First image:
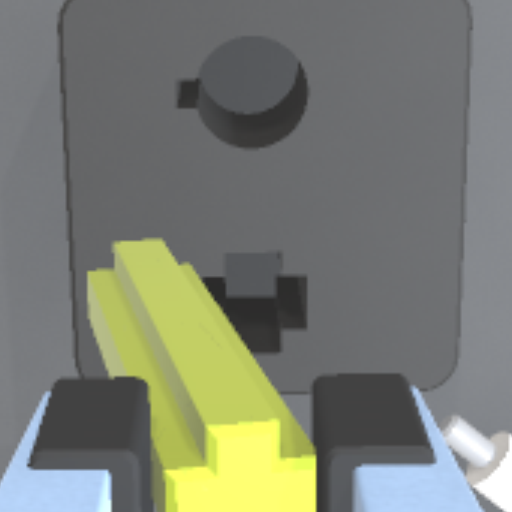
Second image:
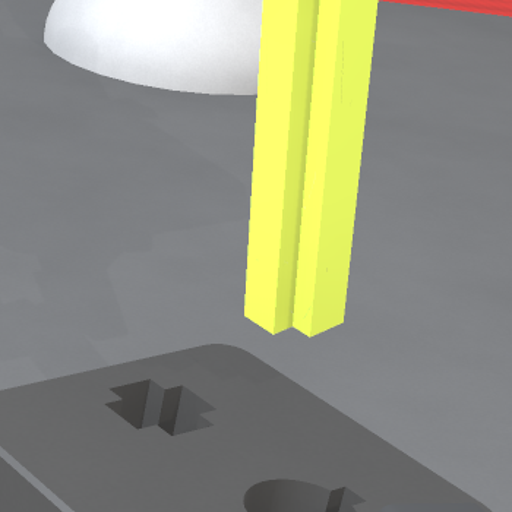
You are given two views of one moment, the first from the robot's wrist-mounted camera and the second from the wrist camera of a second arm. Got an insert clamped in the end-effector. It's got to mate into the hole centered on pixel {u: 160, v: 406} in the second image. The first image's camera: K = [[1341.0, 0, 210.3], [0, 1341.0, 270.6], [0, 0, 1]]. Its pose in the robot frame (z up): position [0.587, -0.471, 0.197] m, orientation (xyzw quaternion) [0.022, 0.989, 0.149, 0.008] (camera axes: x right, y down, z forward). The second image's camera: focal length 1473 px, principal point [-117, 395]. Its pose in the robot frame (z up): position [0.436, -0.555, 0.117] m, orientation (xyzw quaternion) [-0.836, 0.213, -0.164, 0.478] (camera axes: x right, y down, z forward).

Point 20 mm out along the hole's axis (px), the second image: [182, 293]
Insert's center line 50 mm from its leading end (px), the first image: [206, 423]
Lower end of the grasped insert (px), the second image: [293, 314]
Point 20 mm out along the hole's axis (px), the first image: [256, 349]
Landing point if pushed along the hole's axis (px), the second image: [271, 411]

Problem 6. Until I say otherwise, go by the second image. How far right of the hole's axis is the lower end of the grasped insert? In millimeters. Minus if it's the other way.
17.1
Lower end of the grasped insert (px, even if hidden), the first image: [138, 288]

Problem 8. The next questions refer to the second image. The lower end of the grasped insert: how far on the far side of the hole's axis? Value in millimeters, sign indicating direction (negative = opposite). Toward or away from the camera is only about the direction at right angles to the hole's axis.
5.9

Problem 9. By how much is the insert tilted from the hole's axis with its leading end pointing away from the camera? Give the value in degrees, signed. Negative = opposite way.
9

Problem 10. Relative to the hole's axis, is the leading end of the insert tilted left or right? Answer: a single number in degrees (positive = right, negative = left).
7
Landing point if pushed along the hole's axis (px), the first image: [145, 253]
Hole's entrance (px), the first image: [253, 303]

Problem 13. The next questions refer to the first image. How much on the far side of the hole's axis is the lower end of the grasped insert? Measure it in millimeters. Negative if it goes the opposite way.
-7.0
